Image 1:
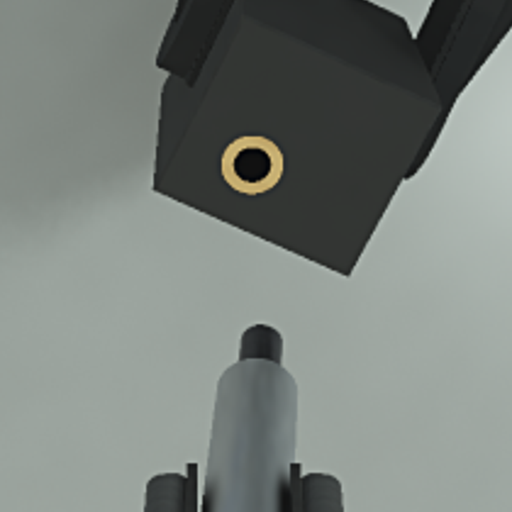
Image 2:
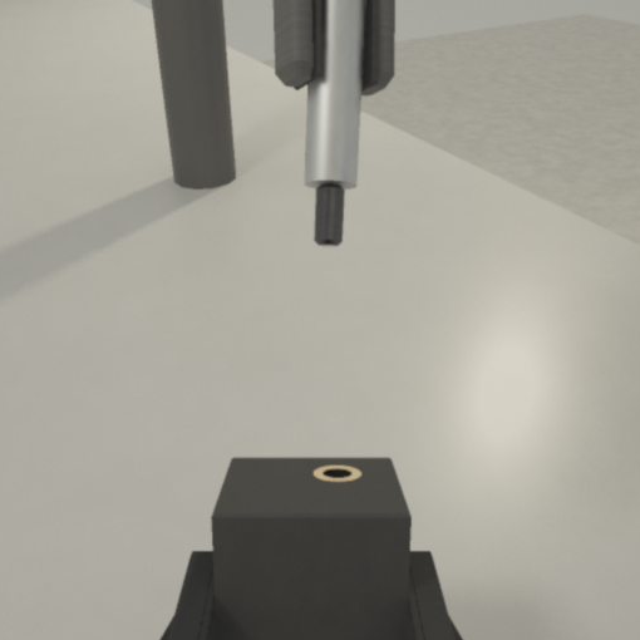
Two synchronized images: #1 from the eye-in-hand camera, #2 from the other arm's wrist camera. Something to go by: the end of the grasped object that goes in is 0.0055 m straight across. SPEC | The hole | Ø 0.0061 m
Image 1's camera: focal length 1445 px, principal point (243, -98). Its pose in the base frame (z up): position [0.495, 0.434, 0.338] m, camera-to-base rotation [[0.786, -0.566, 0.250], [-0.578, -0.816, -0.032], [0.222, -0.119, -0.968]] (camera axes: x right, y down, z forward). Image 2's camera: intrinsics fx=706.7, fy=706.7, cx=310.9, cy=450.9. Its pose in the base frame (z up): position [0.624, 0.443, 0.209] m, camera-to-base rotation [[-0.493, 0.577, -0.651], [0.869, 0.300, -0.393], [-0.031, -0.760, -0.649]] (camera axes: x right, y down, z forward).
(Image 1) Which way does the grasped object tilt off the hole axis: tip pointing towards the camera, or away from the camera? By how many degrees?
Towards, 4.9°
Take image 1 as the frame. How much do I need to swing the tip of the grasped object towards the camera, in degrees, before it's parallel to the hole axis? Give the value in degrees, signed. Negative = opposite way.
-4.9
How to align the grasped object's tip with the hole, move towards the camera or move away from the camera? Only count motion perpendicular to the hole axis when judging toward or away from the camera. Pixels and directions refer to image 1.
Towards
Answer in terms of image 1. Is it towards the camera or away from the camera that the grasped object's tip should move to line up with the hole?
Towards
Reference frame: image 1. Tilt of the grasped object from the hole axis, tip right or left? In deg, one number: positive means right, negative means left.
5.3
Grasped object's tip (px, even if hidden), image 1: (262, 338)
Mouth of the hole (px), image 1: (252, 164)
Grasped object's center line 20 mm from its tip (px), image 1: (253, 442)
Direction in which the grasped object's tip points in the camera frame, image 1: [0.06, -0.31, 0.95]
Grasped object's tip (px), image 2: (328, 245)
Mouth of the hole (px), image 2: (337, 473)
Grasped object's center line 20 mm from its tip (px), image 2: (332, 134)
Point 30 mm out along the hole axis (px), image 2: (339, 325)
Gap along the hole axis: 44.6 mm
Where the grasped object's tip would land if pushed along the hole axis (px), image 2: (326, 466)
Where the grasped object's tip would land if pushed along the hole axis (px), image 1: (252, 193)
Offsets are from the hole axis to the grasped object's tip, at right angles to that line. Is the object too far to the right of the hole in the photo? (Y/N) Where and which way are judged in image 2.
N
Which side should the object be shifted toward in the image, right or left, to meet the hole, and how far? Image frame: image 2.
Right, 2.3 mm
